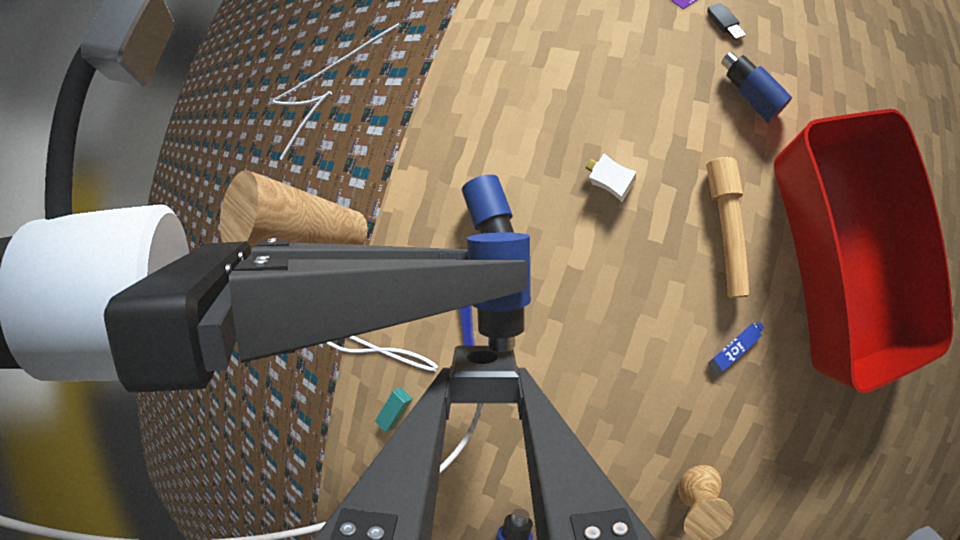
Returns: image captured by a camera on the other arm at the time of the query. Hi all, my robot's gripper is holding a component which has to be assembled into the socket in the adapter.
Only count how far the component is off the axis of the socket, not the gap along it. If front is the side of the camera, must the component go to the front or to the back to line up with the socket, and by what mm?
To the front, 4.9 mm.

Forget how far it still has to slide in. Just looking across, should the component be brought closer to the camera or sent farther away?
closer

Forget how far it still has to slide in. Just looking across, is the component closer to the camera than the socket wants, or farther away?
farther away

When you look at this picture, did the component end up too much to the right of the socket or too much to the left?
right

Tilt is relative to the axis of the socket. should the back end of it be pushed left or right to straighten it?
right

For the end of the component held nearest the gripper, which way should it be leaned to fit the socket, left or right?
right

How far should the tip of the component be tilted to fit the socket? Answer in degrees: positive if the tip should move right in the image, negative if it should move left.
-2°
